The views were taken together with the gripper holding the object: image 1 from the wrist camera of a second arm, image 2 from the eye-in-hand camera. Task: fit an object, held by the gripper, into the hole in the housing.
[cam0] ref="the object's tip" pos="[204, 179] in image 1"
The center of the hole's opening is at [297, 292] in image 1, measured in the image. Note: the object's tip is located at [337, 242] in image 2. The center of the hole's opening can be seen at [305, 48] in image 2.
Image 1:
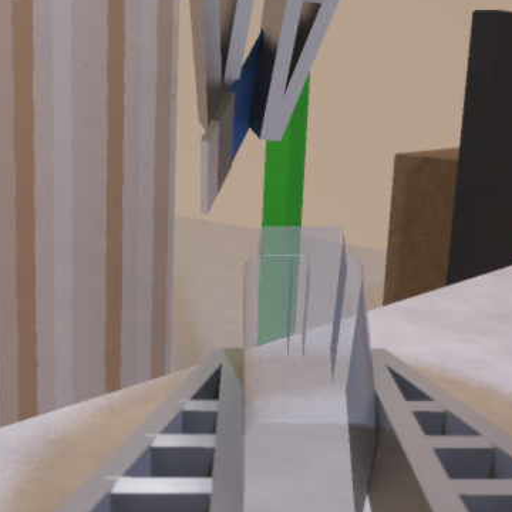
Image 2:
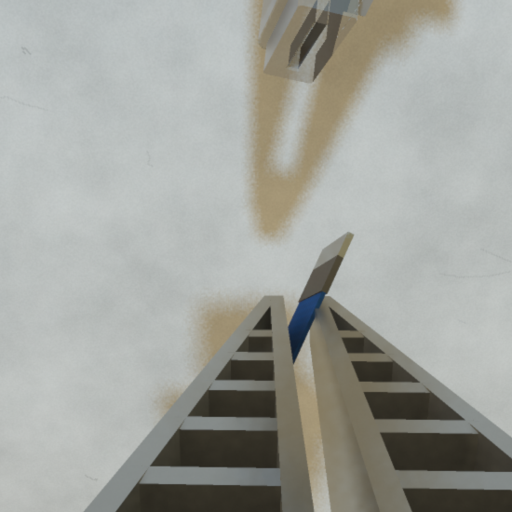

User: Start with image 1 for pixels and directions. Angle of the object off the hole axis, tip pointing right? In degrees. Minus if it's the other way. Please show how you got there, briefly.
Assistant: Tip at [204, 179]
20 mm back along its center line: [253, 85]
If it were straight, that would be at [207, 80]
The difference has a component of 45.7 px right
At about 7.06 px/mm, that's 45.7 / 7.06 = 6.5 mm
Its tail end leans asin(6.5 / 20) = 19° that way, so its tip points left
Answer: -19
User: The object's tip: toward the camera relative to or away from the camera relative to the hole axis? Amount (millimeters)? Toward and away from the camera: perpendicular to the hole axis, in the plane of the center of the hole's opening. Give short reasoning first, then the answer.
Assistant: Image 1: tip at [204, 179], hole at [297, 292]
Image 2: tip at [337, 242], hole at [305, 48]
Let g be the gap along the axis, d the offset away from image 1's camera, and s the offset to the right in image 1
s ≈ -10.9 mm
In image 1 it looks 15.3 mm out along the axis: 0.77 g - 0.64 d - 0.04 s = 15.3
In image 2 it looks 28.2 mm out along the axis: 0.87 g + 0.48 d - 0.12 s = 28.2
Solving: g = 26.3 mm, d = 8.4 mm
Answer: 8.4 mm away
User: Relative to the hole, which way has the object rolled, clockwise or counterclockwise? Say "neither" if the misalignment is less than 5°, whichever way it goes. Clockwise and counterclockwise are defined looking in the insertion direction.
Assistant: neither
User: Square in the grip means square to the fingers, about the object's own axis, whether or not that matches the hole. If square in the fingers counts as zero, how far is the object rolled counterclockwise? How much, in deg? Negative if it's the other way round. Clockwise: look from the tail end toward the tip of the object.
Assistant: -13
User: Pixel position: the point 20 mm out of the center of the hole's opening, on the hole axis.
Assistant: [291, 163]
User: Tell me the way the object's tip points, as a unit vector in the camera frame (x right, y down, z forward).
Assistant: [-0.34, 0.75, -0.57]
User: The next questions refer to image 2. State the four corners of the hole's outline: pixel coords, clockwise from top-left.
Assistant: [315, 23], [326, 26], [298, 70], [287, 68]
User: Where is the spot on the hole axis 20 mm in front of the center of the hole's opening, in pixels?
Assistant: [291, 176]
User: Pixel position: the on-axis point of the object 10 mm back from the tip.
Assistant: [311, 298]
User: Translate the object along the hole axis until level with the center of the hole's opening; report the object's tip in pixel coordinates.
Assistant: [353, 87]
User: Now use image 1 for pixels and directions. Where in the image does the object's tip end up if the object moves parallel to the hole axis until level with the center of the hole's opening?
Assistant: [198, 340]
